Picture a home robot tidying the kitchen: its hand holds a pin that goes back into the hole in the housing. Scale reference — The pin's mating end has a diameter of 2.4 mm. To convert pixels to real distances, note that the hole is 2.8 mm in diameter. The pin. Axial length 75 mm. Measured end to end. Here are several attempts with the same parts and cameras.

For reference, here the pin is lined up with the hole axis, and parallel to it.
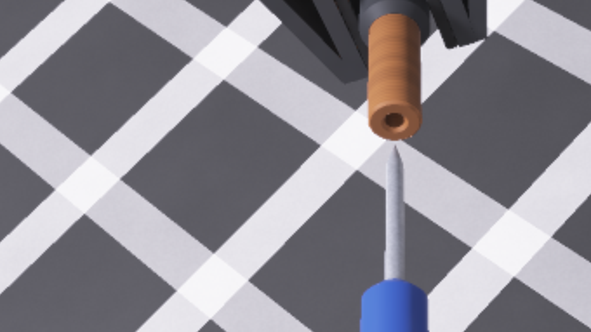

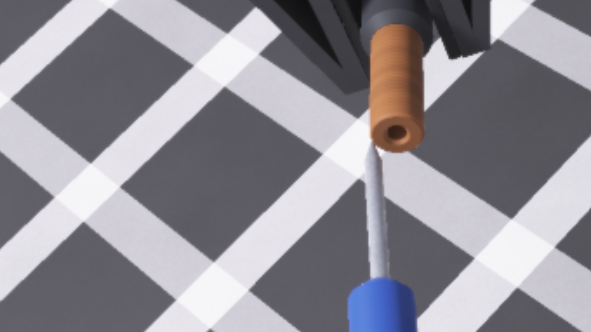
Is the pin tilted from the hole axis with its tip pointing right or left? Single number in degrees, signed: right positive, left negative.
-3

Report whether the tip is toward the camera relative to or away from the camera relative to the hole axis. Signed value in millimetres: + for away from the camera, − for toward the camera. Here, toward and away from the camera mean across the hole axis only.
0.0

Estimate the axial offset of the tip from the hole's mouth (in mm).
1.3 mm

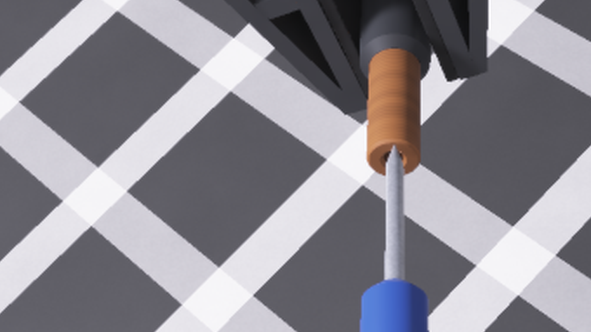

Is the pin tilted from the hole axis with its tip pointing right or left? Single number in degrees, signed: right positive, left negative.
-1

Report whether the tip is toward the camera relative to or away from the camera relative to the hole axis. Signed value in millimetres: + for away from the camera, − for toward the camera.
-3.0

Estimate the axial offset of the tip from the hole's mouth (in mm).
0.2 mm
